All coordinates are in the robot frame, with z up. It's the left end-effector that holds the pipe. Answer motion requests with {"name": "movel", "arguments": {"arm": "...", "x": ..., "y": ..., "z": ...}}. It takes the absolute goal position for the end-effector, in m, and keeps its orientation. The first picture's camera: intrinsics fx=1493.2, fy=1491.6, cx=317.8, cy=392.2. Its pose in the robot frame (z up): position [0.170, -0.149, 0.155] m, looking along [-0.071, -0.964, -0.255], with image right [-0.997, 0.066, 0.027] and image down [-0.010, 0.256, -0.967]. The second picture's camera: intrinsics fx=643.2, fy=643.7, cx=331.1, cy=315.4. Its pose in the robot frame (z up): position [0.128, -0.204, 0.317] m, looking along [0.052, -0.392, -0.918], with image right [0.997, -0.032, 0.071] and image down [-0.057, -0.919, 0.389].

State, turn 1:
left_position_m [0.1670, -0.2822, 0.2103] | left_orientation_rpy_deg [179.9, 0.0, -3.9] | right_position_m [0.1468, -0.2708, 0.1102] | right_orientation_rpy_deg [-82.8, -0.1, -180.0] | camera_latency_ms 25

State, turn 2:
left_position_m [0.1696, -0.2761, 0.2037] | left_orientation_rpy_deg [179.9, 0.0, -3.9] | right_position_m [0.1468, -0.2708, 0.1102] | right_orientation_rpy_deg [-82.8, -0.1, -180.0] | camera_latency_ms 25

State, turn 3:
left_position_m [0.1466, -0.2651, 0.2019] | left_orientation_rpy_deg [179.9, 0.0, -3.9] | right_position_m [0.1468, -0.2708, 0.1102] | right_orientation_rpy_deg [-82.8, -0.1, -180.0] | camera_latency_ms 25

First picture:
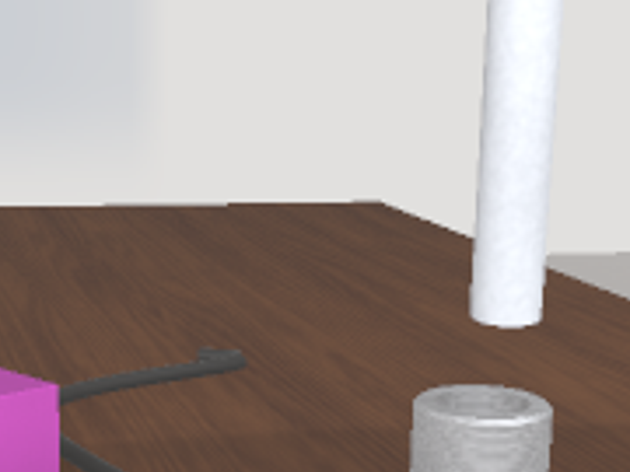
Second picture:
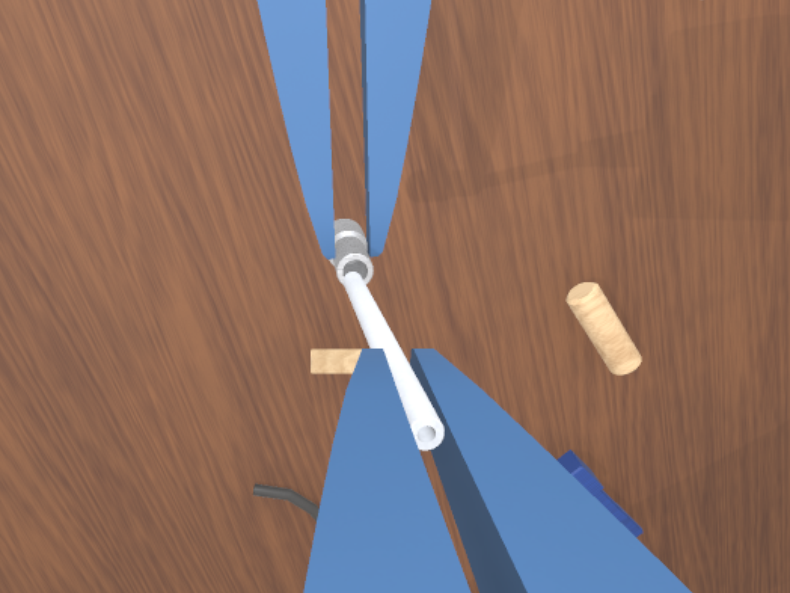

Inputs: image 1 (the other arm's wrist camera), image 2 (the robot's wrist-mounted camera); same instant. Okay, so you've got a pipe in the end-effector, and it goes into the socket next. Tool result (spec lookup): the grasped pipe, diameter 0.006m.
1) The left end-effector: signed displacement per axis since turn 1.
[-0.0204, 0.0171, -0.0084]
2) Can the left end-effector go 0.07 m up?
{"name": "movel", "arguments": {"arm": "left", "x": 0.1466, "y": -0.2651, "z": 0.2719}}
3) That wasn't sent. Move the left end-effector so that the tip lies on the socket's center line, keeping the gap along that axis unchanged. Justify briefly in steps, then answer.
Now at [0.1466, -0.2651, 0.2019]
Move by [0.0016, 0.0004, 0.0000]
x: 0.1466 + 0.0016 = 0.1482
y: -0.2651 + 0.0004 = -0.2647
z: 0.2019 + 0.0000 = 0.2019
Final answer: {"name": "movel", "arguments": {"arm": "left", "x": 0.1482, "y": -0.2647, "z": 0.2019}}
